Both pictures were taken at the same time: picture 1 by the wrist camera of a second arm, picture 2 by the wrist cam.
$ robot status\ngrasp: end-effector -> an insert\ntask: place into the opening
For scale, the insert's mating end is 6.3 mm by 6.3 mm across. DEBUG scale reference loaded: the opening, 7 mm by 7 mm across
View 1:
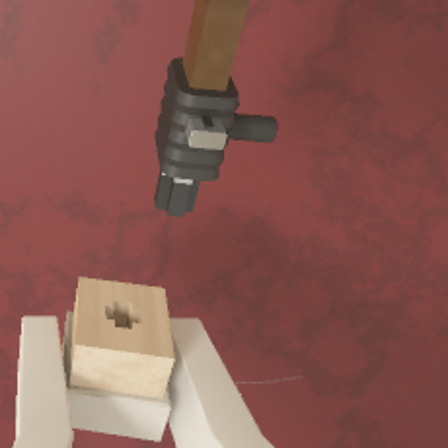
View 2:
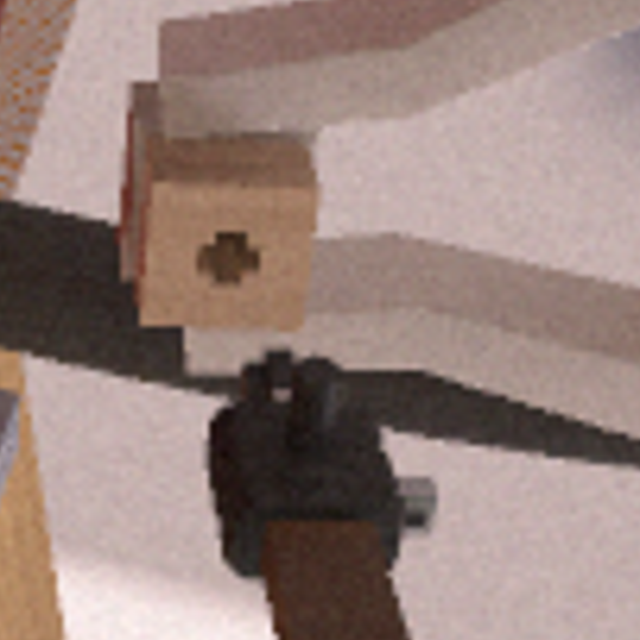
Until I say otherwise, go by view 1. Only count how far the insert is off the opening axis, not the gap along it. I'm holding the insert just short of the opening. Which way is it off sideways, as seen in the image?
Right.

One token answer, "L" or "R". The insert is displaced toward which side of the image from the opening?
R

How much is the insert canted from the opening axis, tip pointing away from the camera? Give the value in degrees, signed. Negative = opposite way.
+2

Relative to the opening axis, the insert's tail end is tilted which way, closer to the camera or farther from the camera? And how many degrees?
closer, 2 deg
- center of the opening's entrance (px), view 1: (123, 314)
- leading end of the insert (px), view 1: (172, 206)
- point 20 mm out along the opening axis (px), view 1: (139, 237)
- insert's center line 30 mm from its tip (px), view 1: (211, 39)
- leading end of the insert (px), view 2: (273, 373)
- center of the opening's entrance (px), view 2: (228, 259)
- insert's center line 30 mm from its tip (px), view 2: (329, 590)
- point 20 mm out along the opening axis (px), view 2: (247, 359)
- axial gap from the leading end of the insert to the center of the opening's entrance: 28.6 mm
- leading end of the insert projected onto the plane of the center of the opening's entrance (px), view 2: (243, 226)
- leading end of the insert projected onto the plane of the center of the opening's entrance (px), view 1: (144, 321)

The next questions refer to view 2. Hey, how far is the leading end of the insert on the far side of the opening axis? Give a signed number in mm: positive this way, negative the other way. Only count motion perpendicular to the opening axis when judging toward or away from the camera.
-3.8

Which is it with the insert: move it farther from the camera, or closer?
Move it farther from the camera, 3.8 mm.
